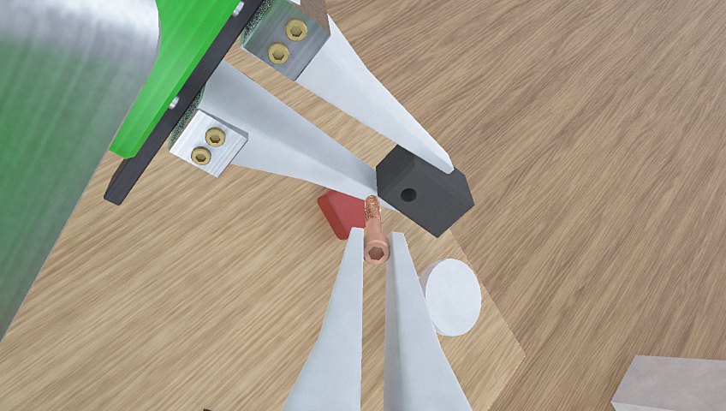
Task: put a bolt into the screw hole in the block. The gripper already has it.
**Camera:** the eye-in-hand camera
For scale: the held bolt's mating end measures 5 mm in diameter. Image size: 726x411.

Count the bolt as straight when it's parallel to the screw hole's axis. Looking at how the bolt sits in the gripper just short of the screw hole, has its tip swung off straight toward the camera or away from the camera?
Its tip has swung 9° away from the camera.

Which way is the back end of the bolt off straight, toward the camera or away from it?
Toward the camera, by 9°.

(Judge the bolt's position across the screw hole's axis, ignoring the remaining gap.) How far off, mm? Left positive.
12.4 mm

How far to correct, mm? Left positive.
-12.4 mm

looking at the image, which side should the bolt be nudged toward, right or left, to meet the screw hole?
right

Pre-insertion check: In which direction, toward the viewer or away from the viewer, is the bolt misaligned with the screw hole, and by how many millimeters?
Toward the viewer, 5.8 mm

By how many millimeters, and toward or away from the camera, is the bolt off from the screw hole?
5.8 mm toward the camera.

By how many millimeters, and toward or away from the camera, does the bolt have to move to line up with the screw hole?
5.8 mm away from the camera.
